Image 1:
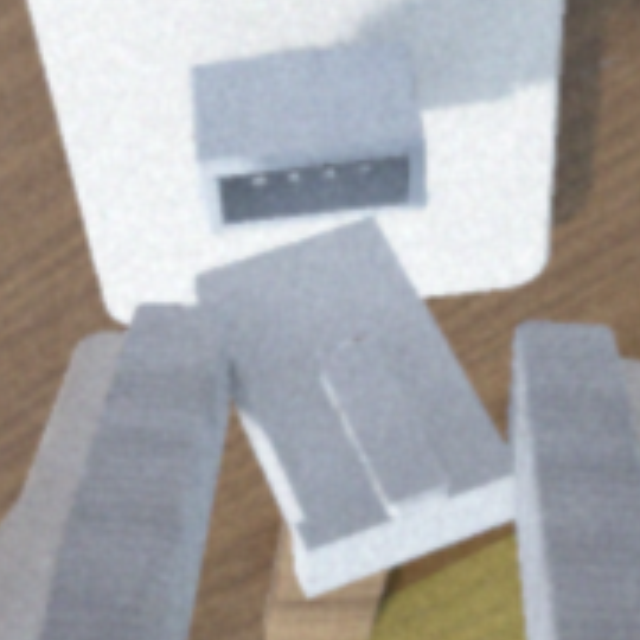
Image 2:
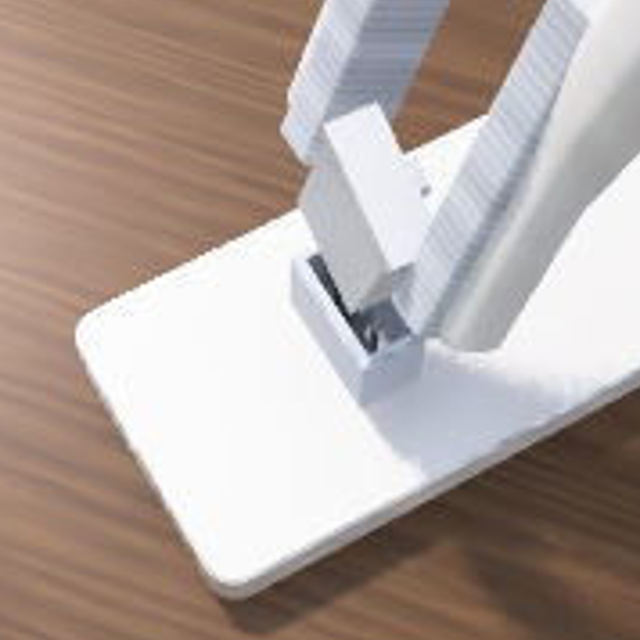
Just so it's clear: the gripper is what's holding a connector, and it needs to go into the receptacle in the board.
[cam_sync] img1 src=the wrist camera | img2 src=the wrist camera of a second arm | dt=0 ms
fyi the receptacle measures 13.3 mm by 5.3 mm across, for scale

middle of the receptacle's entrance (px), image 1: (314, 190)
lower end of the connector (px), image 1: (283, 264)
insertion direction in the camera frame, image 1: [-0.08, -0.71, 0.70]
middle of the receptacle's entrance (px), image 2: (357, 295)
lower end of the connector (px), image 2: (344, 249)
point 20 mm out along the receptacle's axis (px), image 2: (367, 191)
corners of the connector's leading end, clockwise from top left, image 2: (296, 202), (339, 184), (392, 296), (349, 315)
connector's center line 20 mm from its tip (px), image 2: (381, 190)
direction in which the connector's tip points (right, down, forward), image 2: [-0.09, 0.10, 0.99]
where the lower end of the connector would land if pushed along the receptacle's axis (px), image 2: (342, 278)
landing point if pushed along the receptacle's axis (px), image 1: (276, 198)
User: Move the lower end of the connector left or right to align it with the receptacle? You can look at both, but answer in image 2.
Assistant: right
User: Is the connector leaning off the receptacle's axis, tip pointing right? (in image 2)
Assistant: no
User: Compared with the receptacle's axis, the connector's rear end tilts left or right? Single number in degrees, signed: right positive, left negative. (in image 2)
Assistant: +9
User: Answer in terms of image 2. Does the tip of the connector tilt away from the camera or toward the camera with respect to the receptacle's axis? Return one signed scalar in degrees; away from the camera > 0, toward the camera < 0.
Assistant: +15
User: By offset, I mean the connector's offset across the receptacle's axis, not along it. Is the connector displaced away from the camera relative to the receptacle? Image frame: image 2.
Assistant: Yes
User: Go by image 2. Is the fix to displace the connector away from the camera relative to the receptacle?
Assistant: No
